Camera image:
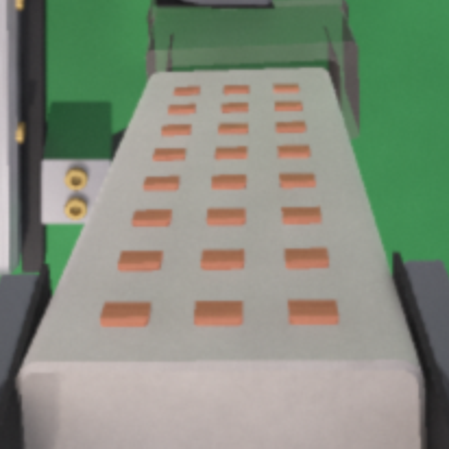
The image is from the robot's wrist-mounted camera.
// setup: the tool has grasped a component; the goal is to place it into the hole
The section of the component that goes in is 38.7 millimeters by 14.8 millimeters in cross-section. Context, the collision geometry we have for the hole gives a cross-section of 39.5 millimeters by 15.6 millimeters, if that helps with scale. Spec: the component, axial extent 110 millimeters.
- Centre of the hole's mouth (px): (253, 95)
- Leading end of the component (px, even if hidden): (239, 103)
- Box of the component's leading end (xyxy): [151, 69, 328, 135]
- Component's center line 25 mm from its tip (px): (237, 141)
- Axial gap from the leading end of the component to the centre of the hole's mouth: 10.3 mm
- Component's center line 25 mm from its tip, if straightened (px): (243, 160)
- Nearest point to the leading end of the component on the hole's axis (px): (255, 115)
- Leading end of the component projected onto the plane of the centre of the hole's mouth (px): (238, 83)

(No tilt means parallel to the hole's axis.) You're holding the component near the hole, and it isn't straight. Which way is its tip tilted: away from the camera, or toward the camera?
away

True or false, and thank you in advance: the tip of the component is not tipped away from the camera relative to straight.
False

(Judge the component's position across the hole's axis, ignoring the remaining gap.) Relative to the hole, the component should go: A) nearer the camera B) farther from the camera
B

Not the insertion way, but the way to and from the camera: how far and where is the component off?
3.2 mm too close to the camera

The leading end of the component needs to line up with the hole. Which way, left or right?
Right

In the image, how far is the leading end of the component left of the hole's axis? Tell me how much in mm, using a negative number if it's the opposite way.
3.1

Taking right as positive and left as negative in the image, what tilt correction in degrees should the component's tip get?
-2°

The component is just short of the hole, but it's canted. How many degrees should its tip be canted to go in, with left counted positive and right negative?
+2°
